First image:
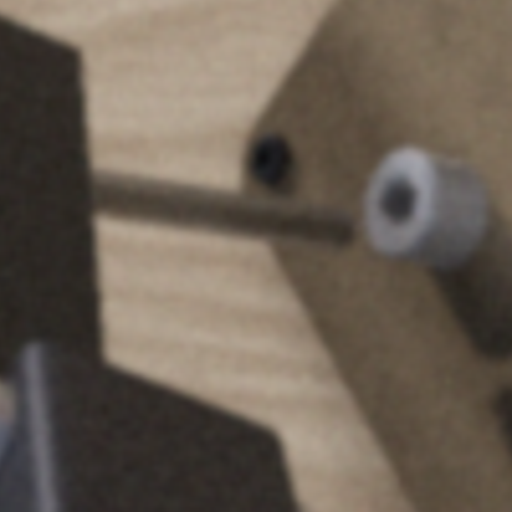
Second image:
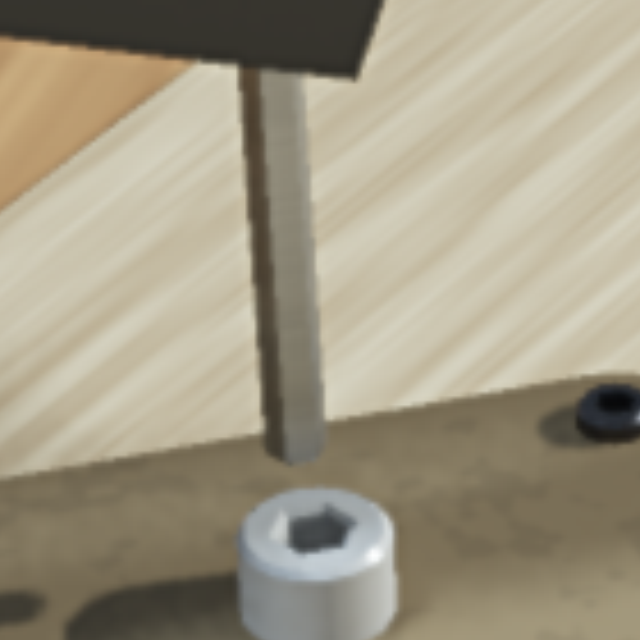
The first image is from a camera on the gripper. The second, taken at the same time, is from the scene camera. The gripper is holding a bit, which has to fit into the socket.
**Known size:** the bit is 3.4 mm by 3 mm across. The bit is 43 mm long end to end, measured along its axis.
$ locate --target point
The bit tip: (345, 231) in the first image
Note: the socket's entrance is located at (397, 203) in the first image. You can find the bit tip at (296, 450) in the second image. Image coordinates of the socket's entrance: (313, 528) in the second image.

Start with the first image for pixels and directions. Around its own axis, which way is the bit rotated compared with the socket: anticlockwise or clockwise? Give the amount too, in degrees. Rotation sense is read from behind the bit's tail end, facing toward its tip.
0.8° anticlockwise

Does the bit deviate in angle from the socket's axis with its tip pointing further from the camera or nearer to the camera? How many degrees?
1.1° nearer

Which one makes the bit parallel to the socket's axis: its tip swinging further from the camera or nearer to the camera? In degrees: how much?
1.1° further

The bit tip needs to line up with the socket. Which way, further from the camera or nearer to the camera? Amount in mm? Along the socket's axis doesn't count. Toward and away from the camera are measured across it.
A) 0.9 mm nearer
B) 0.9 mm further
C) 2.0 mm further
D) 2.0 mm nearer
D
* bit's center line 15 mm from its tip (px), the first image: (178, 205)
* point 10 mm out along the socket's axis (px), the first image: (291, 181)
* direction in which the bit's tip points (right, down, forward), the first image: [0.87, 0.15, 0.47]
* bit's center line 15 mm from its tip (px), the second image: (279, 207)
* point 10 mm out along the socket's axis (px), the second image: (305, 372)
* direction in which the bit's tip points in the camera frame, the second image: [0.10, 0.82, 0.57]
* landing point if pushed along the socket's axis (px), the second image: (298, 492)
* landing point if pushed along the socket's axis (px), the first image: (373, 237)
